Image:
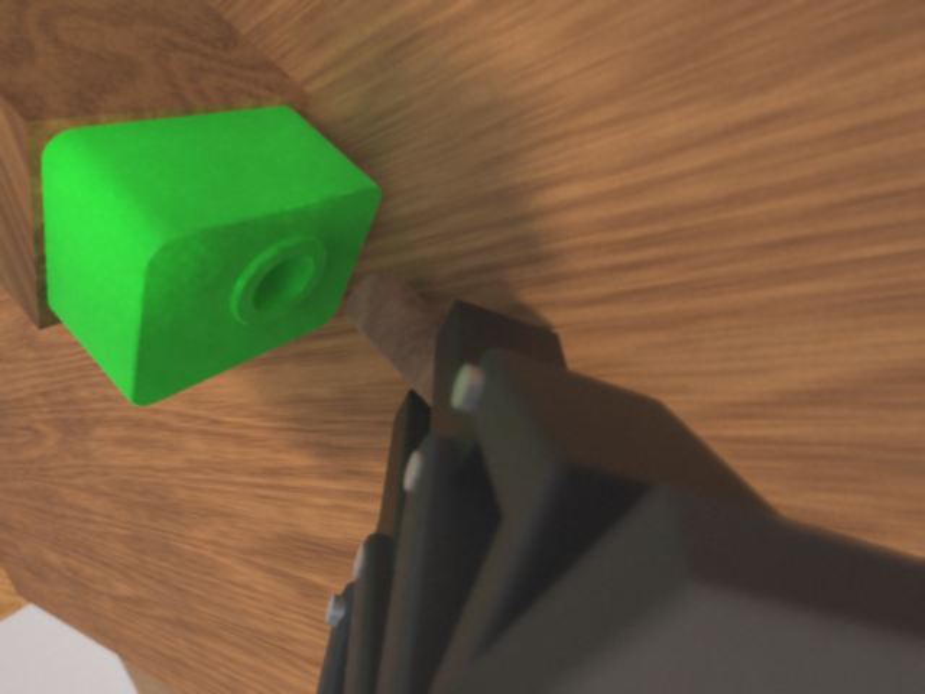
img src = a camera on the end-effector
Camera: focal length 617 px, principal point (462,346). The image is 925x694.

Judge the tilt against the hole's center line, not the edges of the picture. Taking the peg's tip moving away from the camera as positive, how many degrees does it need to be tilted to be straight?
-6°

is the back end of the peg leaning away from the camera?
no

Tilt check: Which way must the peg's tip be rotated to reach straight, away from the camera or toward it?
The tip must be rotated 6° toward the camera.

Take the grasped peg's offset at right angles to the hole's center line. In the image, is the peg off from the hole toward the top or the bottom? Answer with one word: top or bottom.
top

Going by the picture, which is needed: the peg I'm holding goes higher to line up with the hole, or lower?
lower

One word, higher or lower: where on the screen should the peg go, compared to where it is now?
lower

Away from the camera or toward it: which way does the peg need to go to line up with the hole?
toward

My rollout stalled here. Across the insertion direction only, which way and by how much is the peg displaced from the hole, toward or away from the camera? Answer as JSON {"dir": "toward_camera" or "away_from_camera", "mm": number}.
{"dir": "away_from_camera", "mm": 9}
